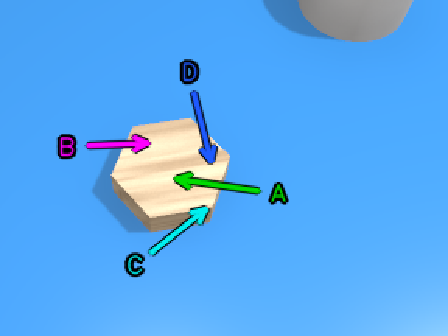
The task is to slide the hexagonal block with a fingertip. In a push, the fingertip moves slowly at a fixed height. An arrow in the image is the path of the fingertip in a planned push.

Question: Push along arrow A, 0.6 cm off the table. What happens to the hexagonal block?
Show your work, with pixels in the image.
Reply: The push goes from [257, 190] to [177, 179].
In the image, it goes mostly left.
The center of mass is at [170, 174].
The push's line passes through the center of mass.
Pushing left, through the center of mass, slides it with almost no turn.
Answer: It slides along with almost no turn.
